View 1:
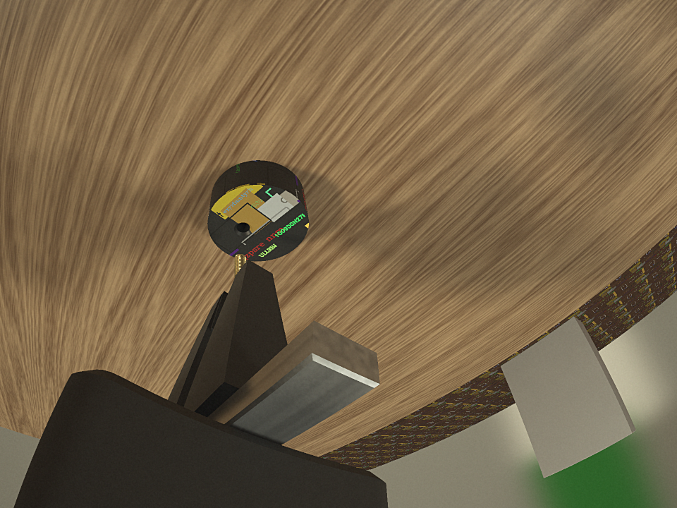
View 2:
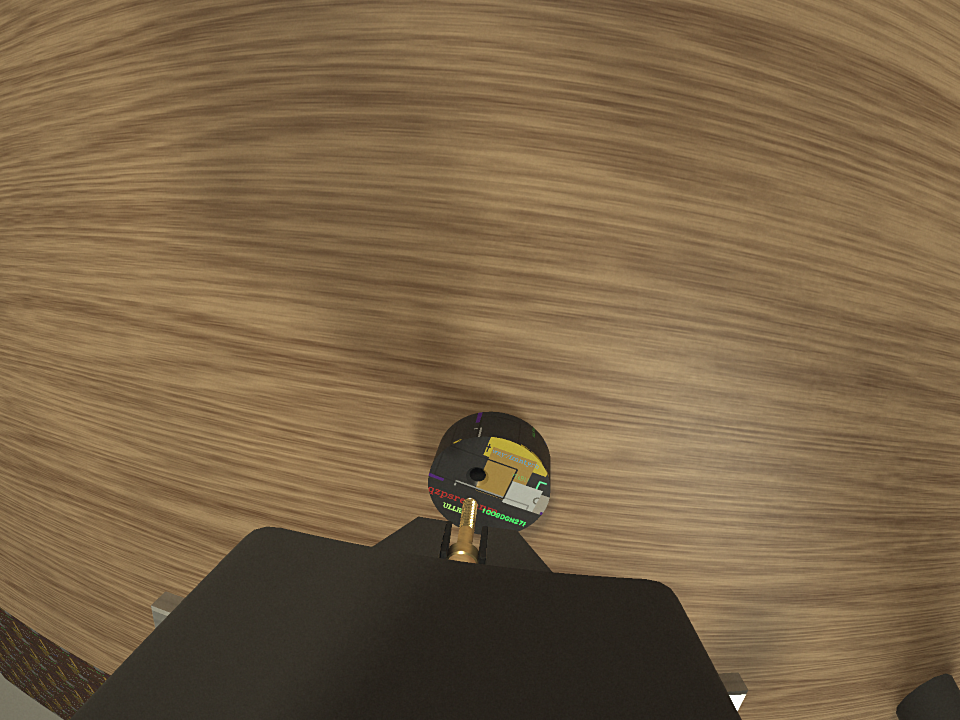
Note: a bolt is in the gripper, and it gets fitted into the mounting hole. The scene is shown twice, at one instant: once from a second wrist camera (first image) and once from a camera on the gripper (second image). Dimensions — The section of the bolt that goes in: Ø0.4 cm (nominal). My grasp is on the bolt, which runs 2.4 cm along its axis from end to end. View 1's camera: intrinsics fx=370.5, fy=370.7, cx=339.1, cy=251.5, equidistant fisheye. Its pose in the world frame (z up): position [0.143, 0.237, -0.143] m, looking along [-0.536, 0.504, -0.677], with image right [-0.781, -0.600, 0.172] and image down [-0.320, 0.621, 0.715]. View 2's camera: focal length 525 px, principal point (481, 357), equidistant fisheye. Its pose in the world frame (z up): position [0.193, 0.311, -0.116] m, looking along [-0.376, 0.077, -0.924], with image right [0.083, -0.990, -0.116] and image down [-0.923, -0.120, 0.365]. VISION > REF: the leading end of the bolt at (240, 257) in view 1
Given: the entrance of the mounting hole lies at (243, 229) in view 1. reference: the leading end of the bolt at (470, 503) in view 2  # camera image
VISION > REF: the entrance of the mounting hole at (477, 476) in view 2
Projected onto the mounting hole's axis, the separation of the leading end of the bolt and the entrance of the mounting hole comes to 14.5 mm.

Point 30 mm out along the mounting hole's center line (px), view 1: (242, 294)
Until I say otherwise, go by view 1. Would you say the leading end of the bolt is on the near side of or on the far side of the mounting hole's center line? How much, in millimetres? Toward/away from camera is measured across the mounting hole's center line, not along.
Near side, 0.2 mm
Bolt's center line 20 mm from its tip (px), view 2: (463, 552)
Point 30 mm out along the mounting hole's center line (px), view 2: (462, 542)
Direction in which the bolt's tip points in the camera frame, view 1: [-0.20, -0.68, 0.70]
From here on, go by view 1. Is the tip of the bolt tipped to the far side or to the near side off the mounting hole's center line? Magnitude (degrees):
Far side, 3°
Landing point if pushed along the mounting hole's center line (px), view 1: (240, 228)
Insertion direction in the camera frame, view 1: [-0.17, -0.72, 0.68]
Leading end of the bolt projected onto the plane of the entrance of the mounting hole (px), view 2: (476, 474)
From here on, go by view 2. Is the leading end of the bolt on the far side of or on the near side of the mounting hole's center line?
Near side
